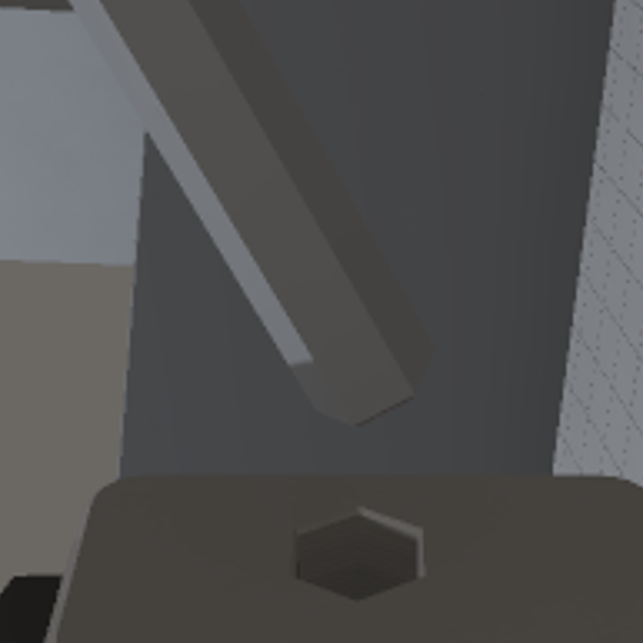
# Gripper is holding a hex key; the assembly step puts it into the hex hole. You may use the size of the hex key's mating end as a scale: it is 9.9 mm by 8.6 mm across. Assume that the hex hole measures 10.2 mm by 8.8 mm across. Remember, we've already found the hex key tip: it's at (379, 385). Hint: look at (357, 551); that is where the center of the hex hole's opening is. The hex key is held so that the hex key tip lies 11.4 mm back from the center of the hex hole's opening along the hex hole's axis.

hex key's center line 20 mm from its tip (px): (252, 167)
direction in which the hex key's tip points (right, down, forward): [0.44, 0.84, 0.32]
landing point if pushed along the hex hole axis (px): (379, 518)

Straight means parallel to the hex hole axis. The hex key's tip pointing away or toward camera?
away

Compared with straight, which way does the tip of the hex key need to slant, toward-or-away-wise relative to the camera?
Toward the camera

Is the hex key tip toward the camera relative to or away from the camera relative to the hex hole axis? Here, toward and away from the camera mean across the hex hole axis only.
away

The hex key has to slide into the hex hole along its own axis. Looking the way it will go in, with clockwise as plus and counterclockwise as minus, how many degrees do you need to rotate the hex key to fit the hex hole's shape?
-22°

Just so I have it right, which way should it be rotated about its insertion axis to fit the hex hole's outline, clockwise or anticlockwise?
Anticlockwise

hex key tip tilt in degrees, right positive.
26
